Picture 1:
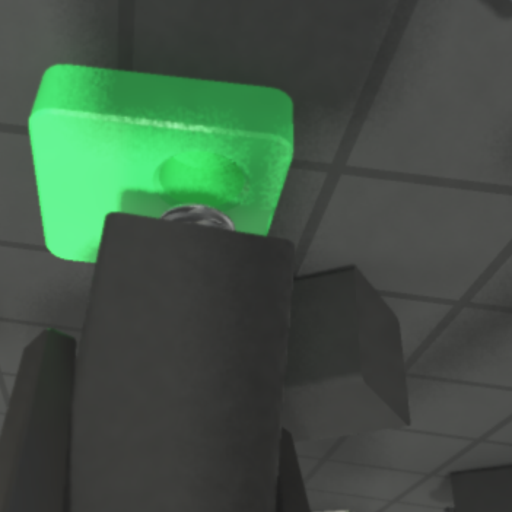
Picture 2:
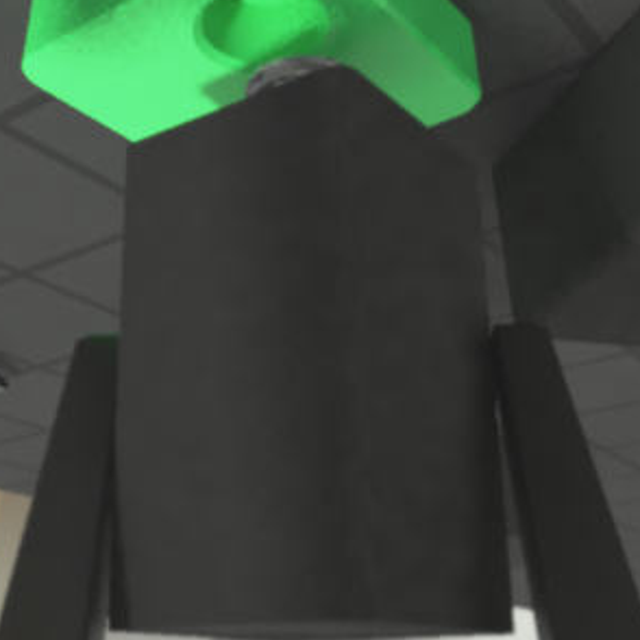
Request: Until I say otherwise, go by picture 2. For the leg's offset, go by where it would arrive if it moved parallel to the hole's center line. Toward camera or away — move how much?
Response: 6 mm toward the camera.
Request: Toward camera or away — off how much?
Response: 6 mm away from the camera.
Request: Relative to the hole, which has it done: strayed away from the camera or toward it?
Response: away
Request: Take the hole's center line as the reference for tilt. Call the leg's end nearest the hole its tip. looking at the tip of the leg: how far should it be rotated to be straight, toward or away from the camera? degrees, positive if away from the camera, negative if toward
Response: +3°
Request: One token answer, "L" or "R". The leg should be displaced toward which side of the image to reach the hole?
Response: L
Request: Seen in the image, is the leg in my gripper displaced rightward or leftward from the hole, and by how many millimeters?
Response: Rightward, 5 mm
